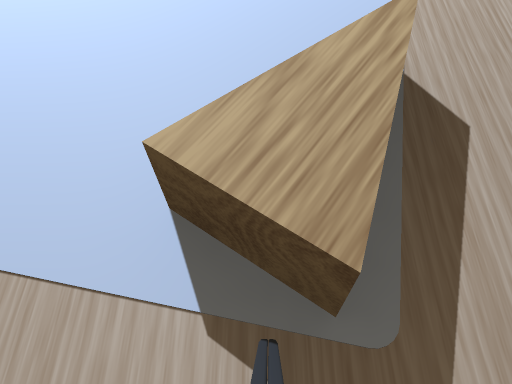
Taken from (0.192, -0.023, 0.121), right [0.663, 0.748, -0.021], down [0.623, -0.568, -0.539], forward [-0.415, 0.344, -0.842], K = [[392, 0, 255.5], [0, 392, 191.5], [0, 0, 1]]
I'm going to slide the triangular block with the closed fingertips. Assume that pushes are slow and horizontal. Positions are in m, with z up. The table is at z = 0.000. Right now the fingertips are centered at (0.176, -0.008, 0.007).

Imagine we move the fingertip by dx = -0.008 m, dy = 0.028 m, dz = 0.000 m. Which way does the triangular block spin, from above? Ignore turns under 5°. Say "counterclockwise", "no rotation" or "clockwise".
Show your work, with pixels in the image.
The push goes from (268, 344) to (316, 260).
In the image, it goes mostly up.
The center of mass is at (311, 147). Projected to the push's height, it's at (307, 168).
The push's line passes right of the center of mass.
Pushing up, right of the center of mass, turns it counterclockwise.
Answer: counterclockwise

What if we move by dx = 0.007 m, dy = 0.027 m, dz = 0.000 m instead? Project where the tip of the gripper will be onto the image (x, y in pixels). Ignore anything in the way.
(352, 298)

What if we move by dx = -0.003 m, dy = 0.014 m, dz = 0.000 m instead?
(296, 303)

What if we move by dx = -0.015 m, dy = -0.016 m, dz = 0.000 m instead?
(191, 343)
